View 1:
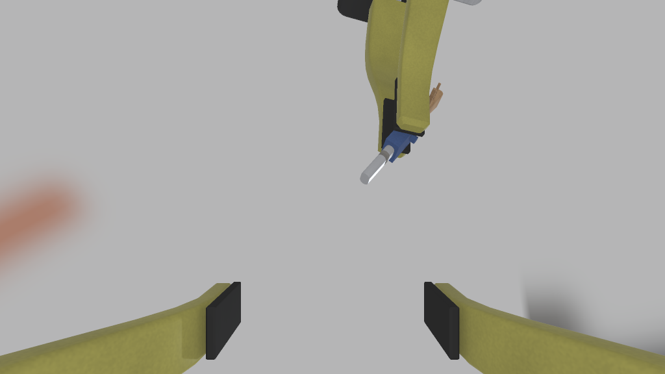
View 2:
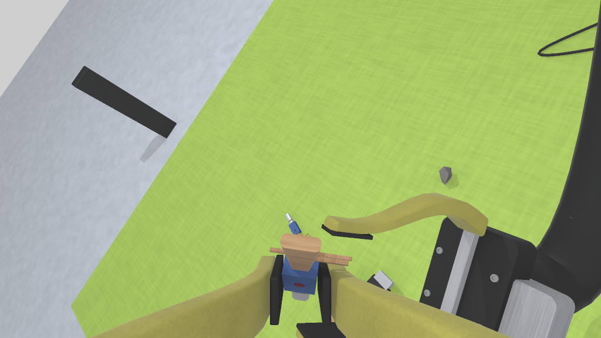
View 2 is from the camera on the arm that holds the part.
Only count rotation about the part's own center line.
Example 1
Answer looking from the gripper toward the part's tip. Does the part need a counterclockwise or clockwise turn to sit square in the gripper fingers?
counterclockwise

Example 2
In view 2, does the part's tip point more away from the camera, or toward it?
away

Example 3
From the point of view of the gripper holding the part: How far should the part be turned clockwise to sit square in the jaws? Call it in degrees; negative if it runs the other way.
-8

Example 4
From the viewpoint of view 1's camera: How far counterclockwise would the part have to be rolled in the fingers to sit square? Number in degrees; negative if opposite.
-8
